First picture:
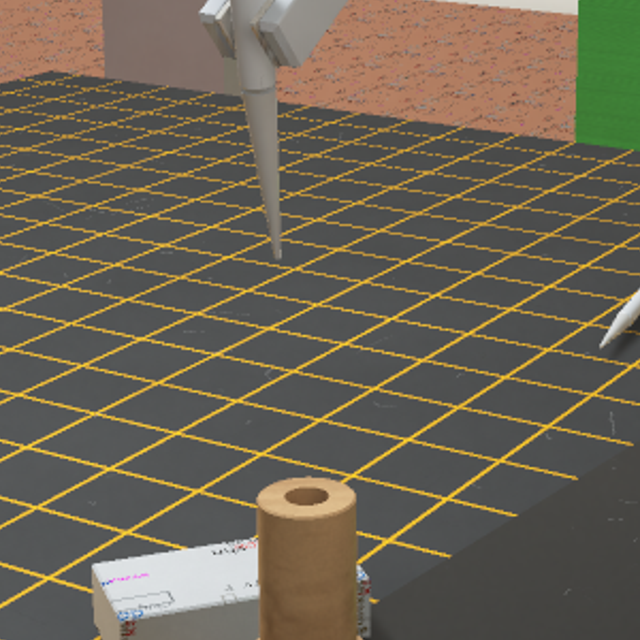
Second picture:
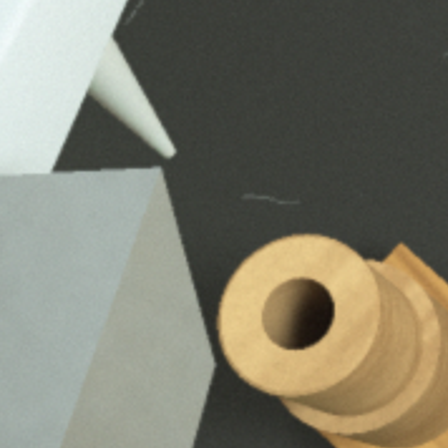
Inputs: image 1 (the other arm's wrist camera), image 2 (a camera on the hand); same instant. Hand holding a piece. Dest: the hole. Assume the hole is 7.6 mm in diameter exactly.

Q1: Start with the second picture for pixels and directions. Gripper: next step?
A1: Swing the piece's back end 8 deg down in the image, pivoting on its leading end. Move the piece 1 mm right and 7 mm down in the image. Then push it straight in.
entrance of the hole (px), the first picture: [306, 496]
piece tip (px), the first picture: [277, 257]
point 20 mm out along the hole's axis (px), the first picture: [305, 385]
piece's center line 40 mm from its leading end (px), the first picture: [250, 17]
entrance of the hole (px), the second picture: [298, 313]
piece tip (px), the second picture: [168, 151]
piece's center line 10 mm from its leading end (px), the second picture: [128, 103]
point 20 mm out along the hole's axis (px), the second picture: [249, 285]
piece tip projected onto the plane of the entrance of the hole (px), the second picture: [294, 244]
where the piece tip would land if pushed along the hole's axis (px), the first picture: [282, 511]
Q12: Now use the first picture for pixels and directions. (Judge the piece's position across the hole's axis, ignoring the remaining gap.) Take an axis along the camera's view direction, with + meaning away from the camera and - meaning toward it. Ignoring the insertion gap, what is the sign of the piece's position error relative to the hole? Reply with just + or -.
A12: -
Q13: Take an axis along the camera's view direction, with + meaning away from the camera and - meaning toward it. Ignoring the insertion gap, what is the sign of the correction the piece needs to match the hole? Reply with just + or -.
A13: +
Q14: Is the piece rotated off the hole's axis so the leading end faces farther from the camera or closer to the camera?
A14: farther
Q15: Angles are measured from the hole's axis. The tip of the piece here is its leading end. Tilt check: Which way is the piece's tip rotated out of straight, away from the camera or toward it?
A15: The tip is rotated 7° away from the camera.
